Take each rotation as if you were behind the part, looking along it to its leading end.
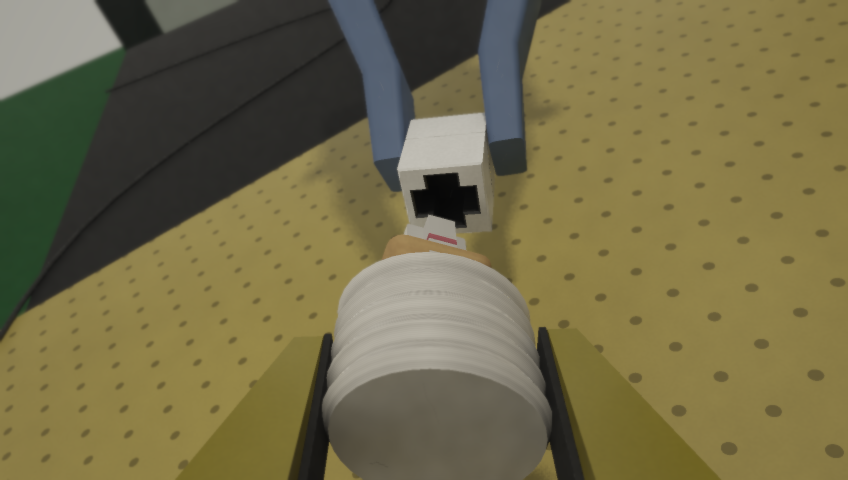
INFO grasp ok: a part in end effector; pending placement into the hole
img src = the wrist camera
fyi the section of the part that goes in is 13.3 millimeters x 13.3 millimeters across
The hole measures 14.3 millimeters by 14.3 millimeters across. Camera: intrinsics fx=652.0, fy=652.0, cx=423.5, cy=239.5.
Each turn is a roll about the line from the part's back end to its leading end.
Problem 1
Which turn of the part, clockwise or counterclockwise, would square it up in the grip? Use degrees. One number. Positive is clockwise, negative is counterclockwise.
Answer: -20
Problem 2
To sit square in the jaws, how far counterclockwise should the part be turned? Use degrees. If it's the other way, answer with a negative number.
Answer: 20
